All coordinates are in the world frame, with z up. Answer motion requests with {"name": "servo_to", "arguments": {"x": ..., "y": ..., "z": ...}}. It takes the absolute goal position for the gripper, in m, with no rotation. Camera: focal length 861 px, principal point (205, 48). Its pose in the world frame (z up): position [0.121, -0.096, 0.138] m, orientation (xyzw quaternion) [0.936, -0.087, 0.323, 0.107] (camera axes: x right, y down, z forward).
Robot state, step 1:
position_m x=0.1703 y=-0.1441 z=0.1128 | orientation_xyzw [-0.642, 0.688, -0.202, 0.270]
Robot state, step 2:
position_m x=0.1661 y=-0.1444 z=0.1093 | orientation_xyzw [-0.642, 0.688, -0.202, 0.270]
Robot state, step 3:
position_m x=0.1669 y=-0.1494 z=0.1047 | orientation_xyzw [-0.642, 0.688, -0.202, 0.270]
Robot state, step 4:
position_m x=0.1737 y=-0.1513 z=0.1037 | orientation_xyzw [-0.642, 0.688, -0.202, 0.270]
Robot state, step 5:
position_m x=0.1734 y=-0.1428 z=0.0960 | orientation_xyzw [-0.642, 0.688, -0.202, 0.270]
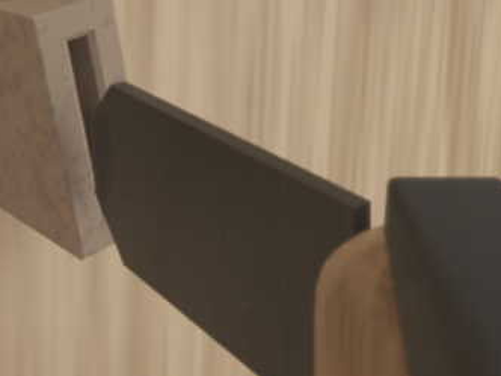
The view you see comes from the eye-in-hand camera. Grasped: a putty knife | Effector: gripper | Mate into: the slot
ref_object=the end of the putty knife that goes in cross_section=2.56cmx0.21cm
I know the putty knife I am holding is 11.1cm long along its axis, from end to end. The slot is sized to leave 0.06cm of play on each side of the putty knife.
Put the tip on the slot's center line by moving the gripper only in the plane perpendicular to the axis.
{"name": "servo_to", "arguments": {"x": 0.1756, "y": -0.1400, "z": 0.0960}}
